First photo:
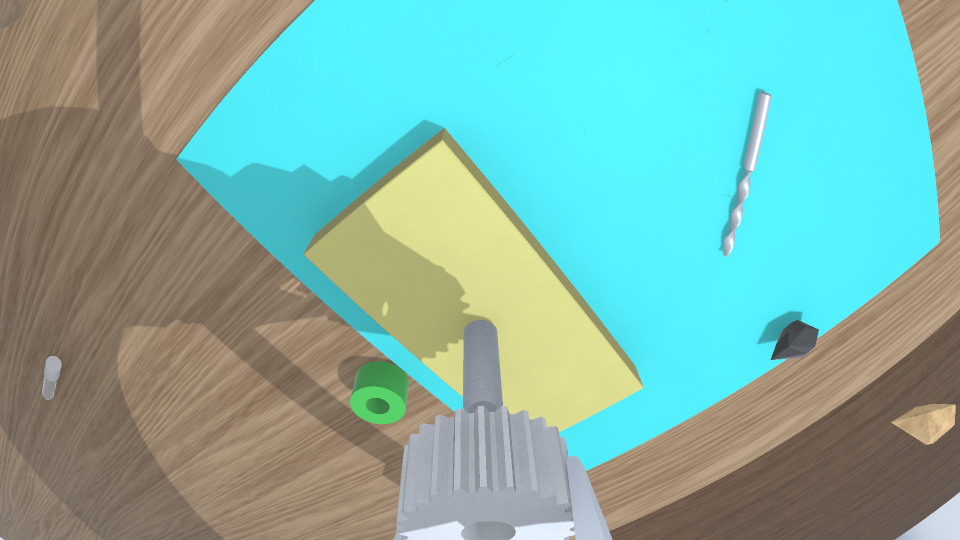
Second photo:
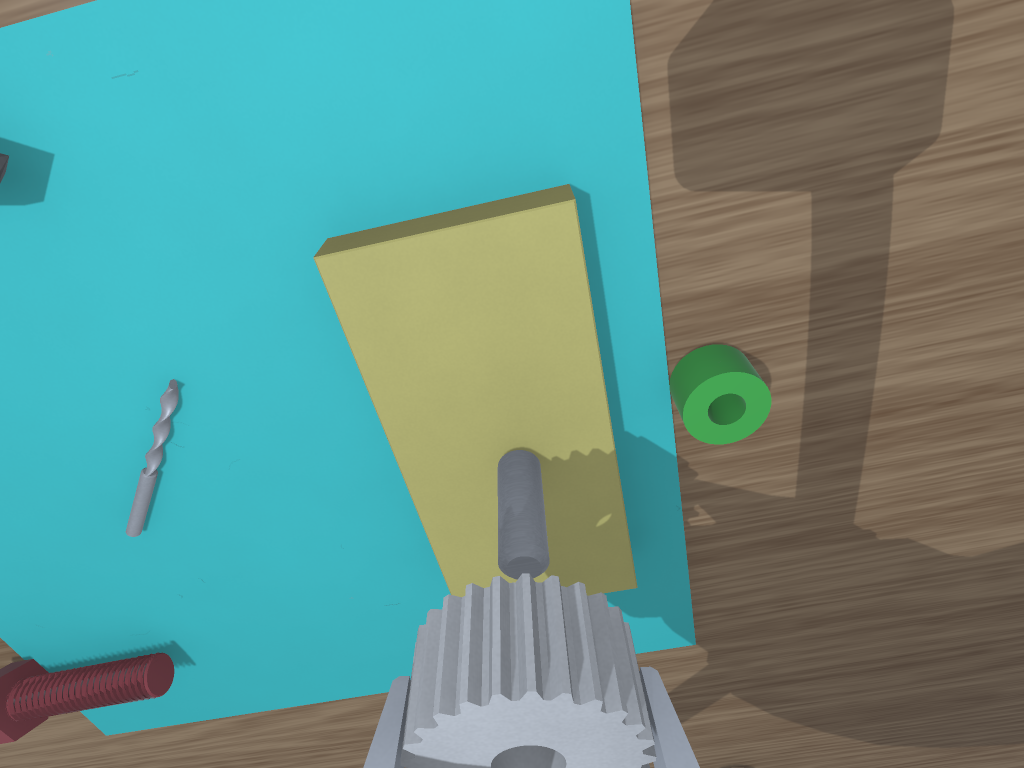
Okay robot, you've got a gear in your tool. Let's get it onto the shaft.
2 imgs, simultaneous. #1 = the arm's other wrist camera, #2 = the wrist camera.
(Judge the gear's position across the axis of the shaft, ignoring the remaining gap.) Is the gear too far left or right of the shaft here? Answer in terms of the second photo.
left
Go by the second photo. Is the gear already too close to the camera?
No
